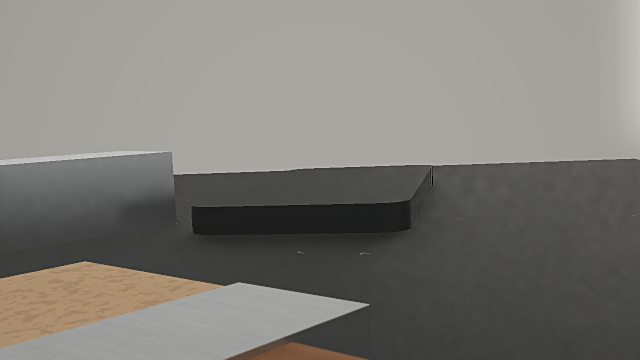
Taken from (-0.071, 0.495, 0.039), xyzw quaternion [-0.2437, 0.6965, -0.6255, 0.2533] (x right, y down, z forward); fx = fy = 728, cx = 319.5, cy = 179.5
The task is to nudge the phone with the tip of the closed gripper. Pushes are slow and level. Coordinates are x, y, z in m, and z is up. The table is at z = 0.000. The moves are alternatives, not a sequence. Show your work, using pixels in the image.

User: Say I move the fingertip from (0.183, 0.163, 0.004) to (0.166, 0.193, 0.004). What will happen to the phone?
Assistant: Center of mass: (336, 192)
Path: (369, 172) to (360, 178)
Looking along the push, its line passes 0.001 m left of the center of mass.
That leaves almost no lever to turn it.
Answer: It slides along with almost no turn.

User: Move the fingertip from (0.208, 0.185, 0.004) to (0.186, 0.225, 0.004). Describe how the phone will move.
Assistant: Center of mass: (336, 192)
Path: (310, 175) to (291, 183)
Looking along the push, its line passes 0.032 m right of the center of mass.
Pushing on the right turns it counterclockwise.
Answer: It slides, and turns counterclockwise by about 10° (seen from above).

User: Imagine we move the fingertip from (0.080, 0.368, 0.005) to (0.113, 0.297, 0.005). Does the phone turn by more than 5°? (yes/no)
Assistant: Center of mass: (336, 192)
Path: (213, 246) to (301, 207)
The line of the push goes through the center of mass.
That leaves almost no lever to turn it.
Answer: no

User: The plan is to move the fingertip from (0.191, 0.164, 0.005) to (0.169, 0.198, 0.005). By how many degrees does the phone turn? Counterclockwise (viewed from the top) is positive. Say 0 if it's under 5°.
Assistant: Center of mass: (336, 192)
Path: (357, 171) to (350, 178)
Looking along the push, its line passes 0.001 m right of the center of mass.
That leaves almost no lever to turn it.
Answer: 0

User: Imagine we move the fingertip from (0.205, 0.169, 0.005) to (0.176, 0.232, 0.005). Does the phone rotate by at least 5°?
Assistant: Center of mass: (336, 192)
Path: (333, 172) to (297, 184)
Looking along the push, its line passes 0.030 m right of the center of mass.
Pushing on the right turns it counterclockwise.
Answer: Yes
